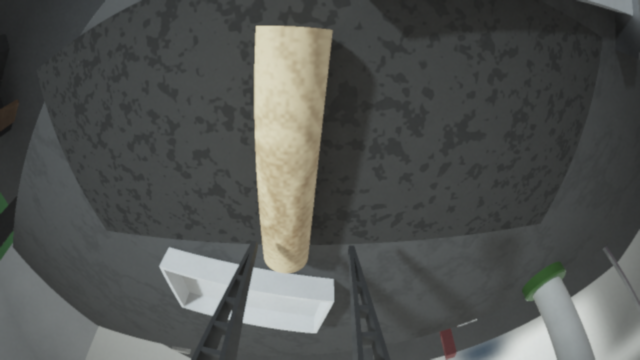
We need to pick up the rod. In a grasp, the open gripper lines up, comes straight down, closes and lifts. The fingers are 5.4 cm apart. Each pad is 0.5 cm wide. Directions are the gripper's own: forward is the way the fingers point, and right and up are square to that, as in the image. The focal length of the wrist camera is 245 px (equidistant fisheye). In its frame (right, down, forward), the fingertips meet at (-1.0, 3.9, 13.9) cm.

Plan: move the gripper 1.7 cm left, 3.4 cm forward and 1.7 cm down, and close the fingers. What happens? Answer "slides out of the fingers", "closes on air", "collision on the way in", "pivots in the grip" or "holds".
holds

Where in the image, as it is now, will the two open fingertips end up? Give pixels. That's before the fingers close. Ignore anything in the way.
(248, 221) and (319, 225)
